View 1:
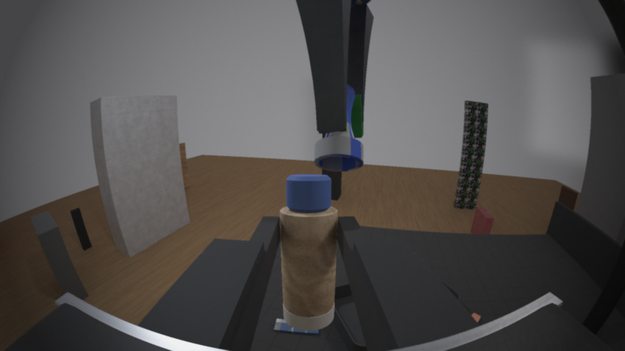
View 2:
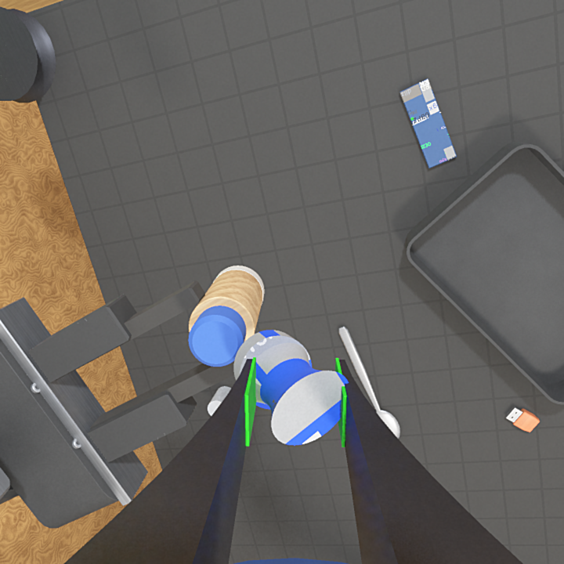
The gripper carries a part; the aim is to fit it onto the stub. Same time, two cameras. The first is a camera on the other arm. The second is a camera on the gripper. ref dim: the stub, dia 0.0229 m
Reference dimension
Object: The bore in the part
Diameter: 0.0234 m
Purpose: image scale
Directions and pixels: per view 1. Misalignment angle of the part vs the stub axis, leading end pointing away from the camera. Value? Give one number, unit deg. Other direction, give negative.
-20
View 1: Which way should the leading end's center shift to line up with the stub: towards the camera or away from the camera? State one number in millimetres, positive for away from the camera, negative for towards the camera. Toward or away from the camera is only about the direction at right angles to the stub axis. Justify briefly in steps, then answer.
View 1: leading end at [338, 164], stub at [308, 175]
View 2: leading end at [268, 364], stub at [215, 342]
Let g be the gap along the axis, d the offset away from view 1's camera, and s the offset to the right in view 1
s ≈ 16.2 mm
In view 1 it looks 6.6 mm out along the axis: 1.0 g + 0.05 d = 6.6
In view 2 it looks -0.5 mm out along the axis: 0.39 g - 0.71 d + 0.58 s = -0.5
Solving: g = 5.7 mm, d = 17.1 mm
Answer: -17.1
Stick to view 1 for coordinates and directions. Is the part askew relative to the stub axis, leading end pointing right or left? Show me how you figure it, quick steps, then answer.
Leading end at [338, 164]
20 mm back along its center line: [339, 133]
If it were straight, that would be at [338, 129]
The difference has a component of 1.5 px right
At about 1.67 px/mm, that's 1.5 / 1.67 = 0.9 mm
Its tail end leans asin(0.9 / 20) = 3° that way, so its leading end points left
Answer: left
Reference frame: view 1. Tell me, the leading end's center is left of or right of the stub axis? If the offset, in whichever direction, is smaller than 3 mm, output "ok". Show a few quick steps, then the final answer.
Leading end at [338, 164], stub at [308, 175]
Gap along the axis ≈ 5.7 mm
Pushed straight on, it lands at [338, 173]
Its miss has a component of 29.9 px right
Scale that way ≈ 1.84 px/mm
Offset = 29.9 / 1.84 = 16.2 mm
Answer: right
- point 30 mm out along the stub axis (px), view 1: [308, 116]
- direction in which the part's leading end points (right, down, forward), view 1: [-0.07, 0.95, -0.31]
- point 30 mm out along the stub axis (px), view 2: [201, 373]
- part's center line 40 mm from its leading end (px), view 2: [302, 398]
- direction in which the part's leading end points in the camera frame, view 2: [-0.31, -0.10, 0.95]
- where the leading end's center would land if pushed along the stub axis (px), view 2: [269, 359]
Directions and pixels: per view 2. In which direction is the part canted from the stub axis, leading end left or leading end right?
left
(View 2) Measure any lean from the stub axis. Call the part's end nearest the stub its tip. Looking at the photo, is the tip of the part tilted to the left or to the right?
To the left.
